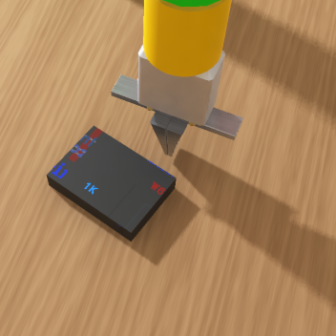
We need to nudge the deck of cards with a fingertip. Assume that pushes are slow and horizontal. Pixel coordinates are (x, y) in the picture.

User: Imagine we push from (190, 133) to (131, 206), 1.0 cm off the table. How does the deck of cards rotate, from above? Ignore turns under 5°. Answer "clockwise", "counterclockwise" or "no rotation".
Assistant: clockwise
